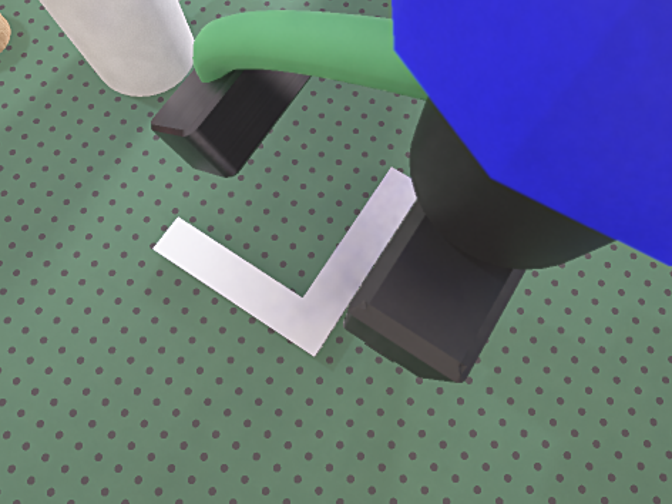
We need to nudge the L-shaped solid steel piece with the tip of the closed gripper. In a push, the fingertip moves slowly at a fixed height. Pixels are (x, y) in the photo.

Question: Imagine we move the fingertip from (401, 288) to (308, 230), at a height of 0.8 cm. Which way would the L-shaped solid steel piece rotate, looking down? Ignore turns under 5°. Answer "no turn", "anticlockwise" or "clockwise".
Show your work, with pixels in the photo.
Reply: In the photo, it goes mostly left.
The center of mass is at (302, 266).
The push's line passes above the center of mass.
Pushing left, above the center of mass, turns it counterclockwise.
Answer: anticlockwise
